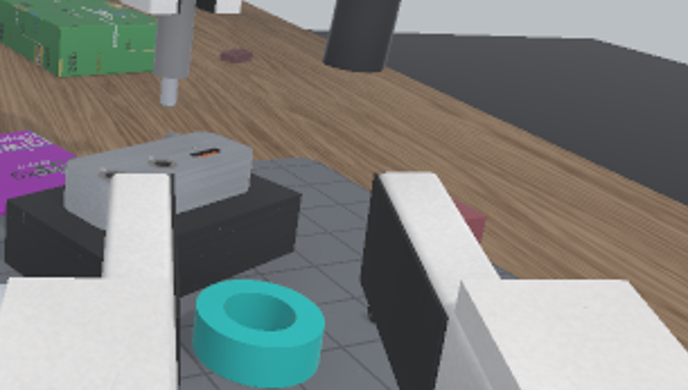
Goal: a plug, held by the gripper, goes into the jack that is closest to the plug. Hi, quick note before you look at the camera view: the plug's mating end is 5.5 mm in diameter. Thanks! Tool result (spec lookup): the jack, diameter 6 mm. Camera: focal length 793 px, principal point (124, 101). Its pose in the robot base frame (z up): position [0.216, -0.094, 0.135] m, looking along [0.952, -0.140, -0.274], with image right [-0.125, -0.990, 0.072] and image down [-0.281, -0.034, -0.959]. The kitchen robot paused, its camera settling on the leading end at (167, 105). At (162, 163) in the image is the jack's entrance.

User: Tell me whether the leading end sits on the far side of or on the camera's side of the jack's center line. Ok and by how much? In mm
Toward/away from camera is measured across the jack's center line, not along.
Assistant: Can't tell exactly from this view: probably between 5.0 mm to the camera's side and 5.0 mm to the far side. A closer look or another angle would help.
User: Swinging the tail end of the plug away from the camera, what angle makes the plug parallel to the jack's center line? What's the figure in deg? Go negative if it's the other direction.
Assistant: 0
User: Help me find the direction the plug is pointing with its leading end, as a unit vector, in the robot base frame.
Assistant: [0.00, 0.00, -1.00]
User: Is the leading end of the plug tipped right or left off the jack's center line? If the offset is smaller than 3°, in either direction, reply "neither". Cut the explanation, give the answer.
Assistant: neither
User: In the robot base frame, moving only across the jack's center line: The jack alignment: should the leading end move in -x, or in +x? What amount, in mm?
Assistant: 0.0 mm
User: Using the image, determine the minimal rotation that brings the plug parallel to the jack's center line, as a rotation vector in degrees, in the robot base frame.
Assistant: [0, 0, 0]
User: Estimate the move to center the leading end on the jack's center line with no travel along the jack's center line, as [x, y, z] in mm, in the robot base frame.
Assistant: [0.0, 0.0, 0.0]
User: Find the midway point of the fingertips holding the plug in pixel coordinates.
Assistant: (179, 7)
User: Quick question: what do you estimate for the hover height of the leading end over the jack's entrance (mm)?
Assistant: 21.1
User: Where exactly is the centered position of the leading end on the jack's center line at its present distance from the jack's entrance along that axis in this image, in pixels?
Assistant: (167, 105)
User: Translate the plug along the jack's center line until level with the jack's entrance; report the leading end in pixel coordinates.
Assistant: (162, 163)
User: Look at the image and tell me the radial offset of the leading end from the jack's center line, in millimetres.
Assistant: 0.0
